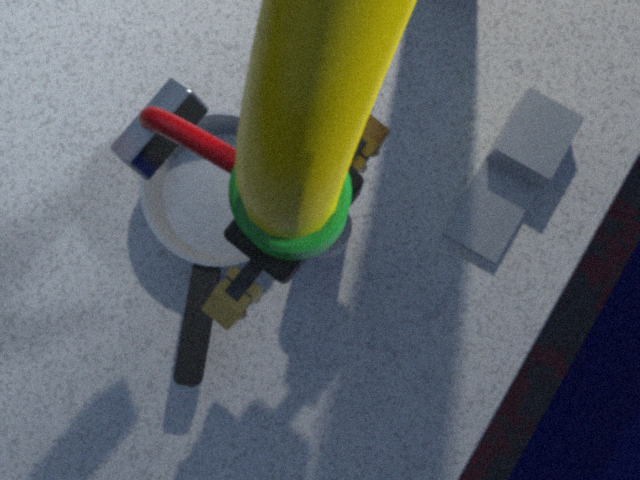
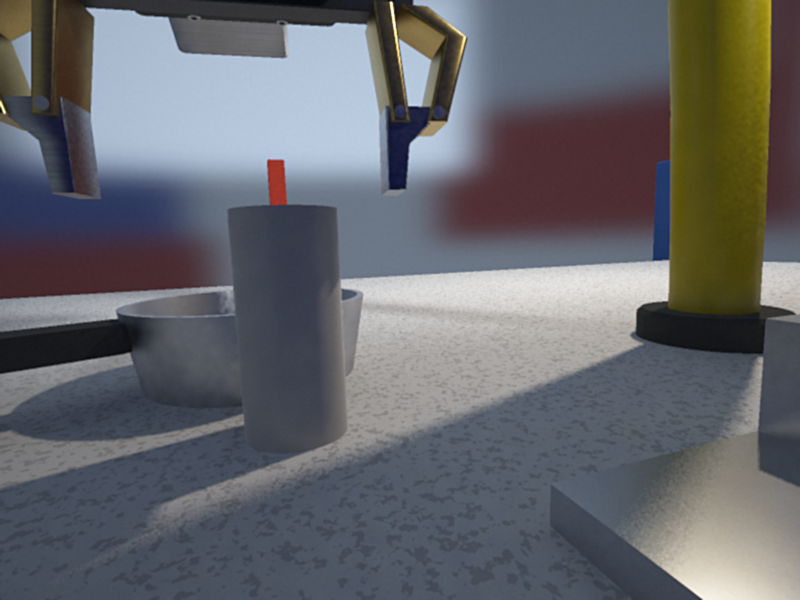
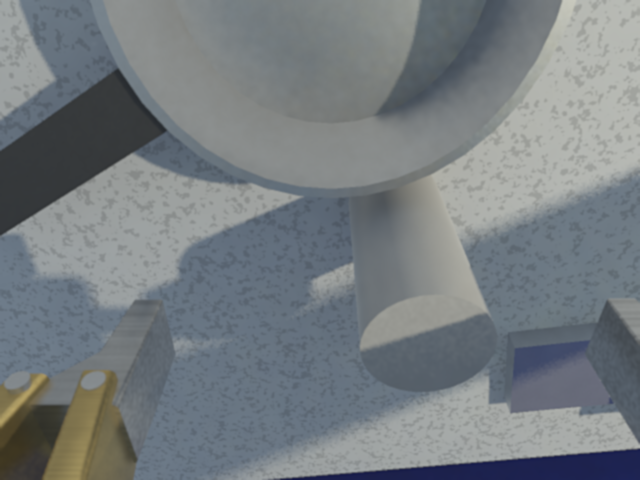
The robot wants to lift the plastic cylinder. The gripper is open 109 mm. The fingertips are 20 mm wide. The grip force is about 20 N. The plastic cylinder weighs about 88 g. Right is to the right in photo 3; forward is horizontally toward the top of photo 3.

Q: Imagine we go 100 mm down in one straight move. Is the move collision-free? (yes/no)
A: no
